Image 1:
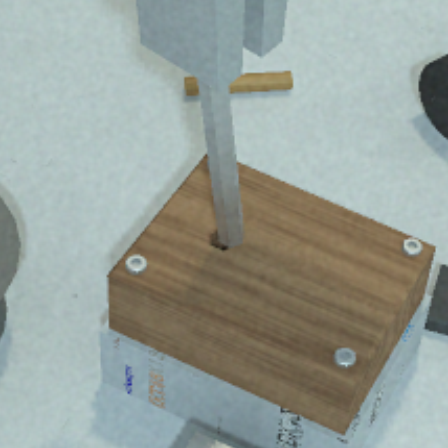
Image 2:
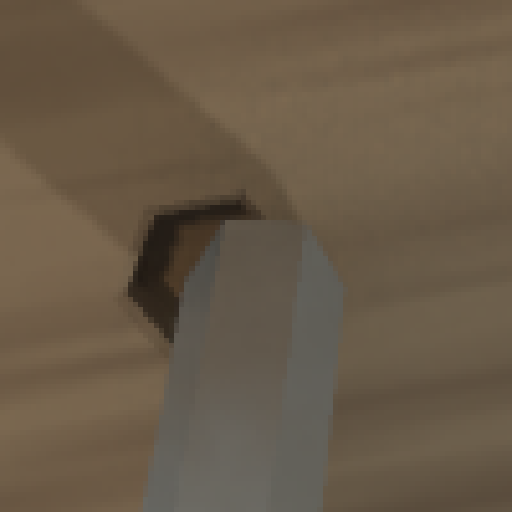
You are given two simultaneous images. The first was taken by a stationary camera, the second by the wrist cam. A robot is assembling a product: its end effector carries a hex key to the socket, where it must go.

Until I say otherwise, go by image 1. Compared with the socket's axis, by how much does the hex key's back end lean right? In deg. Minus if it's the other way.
-7

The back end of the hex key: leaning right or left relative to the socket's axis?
left

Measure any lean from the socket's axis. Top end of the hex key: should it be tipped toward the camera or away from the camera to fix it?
away

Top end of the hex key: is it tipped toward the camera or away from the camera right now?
toward

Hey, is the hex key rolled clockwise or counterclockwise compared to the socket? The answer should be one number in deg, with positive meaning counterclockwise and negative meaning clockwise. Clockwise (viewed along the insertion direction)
-11

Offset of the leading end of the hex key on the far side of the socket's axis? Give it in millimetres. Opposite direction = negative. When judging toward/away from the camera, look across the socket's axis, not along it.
-1

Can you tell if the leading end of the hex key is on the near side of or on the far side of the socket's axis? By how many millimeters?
near side, 1 mm
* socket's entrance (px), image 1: (223,238)
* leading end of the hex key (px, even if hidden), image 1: (231,238)
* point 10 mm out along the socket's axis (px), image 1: (224,214)
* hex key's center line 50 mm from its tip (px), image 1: (216,110)
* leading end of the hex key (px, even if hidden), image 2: (265,281)
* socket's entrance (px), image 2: (209,281)
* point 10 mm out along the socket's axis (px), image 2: (209,350)
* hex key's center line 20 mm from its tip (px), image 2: (237,472)
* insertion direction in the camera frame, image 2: [0.01, -0.42, 0.91]
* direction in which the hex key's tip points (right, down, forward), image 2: [0.08, -0.51, 0.85]
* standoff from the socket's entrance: 2 mm
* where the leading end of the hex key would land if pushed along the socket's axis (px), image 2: (264,271)
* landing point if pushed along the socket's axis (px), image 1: (231,242)

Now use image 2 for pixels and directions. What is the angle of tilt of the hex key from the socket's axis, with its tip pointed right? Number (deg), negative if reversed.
+4

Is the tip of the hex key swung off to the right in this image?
Yes.
